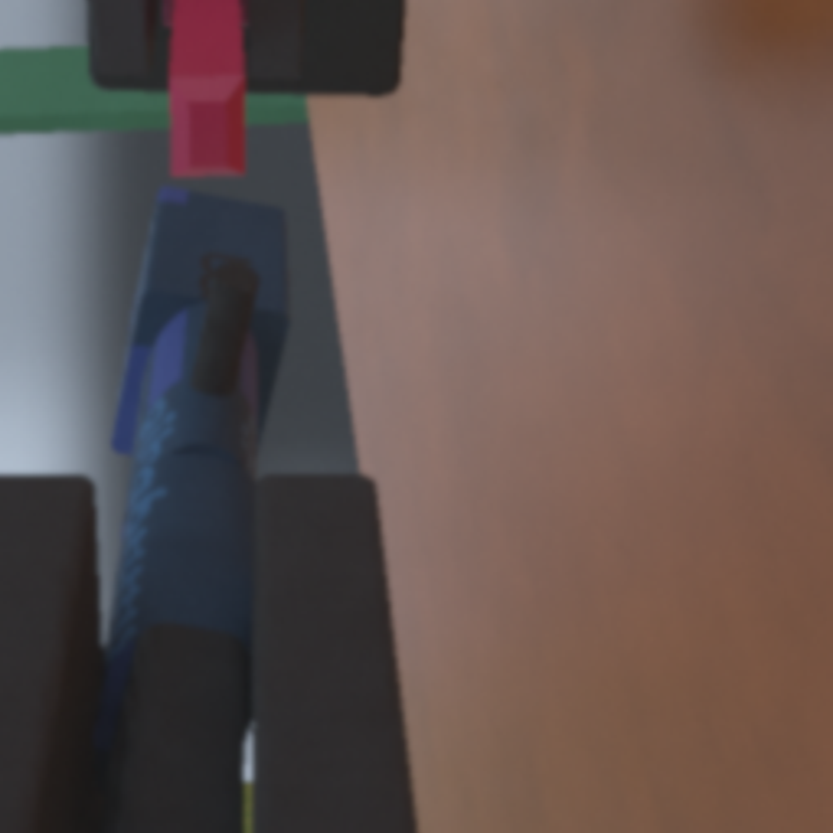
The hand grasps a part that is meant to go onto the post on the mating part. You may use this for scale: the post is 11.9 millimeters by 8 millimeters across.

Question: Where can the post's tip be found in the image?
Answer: x=207, y=135

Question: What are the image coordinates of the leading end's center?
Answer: x=207, y=269

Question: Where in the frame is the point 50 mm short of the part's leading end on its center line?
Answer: x=168, y=798

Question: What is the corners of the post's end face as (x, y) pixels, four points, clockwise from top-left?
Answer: x=188, y=101, x=226, y=101, x=226, y=168, x=189, y=168

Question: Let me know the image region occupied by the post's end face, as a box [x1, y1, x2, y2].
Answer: [188, 101, 226, 168]

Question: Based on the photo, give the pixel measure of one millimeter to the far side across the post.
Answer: 8.4

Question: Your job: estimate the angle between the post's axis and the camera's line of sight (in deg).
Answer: 28°

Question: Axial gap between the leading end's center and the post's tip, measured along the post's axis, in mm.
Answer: 17.0 mm

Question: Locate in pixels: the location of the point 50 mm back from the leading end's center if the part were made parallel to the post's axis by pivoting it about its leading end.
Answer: x=208, y=797

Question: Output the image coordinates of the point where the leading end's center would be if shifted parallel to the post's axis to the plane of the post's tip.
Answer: x=207, y=177

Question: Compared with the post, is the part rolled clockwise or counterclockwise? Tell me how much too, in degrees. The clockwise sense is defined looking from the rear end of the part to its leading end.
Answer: Clockwise, 12°

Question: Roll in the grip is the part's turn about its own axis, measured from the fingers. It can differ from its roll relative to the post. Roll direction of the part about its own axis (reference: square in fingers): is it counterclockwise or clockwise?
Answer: Clockwise

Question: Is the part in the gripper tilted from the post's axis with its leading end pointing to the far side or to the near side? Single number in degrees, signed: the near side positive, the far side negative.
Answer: 0

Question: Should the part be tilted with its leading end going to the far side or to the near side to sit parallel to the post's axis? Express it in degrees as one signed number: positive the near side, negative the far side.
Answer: 0

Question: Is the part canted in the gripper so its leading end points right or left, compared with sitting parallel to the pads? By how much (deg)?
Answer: 0°

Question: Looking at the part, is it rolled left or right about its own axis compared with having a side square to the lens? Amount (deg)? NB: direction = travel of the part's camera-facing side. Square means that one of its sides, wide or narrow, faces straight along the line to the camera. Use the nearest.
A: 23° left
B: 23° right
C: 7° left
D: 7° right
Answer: D

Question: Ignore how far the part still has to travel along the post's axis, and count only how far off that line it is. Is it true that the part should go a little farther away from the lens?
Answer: No

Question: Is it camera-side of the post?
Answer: No.

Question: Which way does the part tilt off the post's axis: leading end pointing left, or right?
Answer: Right

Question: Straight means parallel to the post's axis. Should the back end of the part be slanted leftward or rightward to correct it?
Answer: It should be slanted rightward.
